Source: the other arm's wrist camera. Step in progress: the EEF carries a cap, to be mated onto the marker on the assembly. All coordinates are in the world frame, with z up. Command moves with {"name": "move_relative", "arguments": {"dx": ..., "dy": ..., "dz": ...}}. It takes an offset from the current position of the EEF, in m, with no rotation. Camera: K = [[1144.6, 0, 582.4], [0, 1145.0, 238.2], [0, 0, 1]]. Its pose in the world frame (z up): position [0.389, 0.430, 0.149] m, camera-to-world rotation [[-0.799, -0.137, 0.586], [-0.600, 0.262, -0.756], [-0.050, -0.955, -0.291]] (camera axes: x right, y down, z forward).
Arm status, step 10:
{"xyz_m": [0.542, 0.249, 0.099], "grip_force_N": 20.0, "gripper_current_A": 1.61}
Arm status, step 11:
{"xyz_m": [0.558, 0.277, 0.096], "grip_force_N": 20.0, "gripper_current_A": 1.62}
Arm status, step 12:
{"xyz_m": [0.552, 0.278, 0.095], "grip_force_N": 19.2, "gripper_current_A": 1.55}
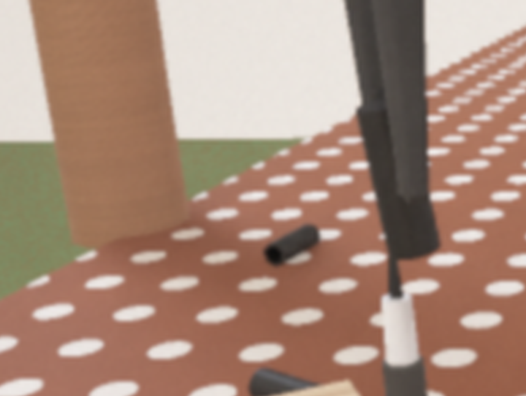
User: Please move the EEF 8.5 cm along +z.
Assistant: {"name": "move_relative", "arguments": {"dx": 0.000, "dy": 0.000, "dz": 0.085}}
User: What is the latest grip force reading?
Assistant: 19.2 N
